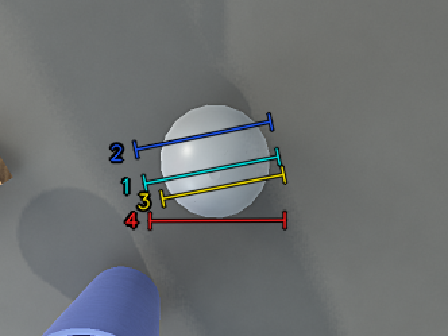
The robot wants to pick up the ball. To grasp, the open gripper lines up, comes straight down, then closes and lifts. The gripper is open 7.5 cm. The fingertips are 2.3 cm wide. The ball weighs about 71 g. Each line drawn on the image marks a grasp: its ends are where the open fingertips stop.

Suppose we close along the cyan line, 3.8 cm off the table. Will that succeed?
Yes.
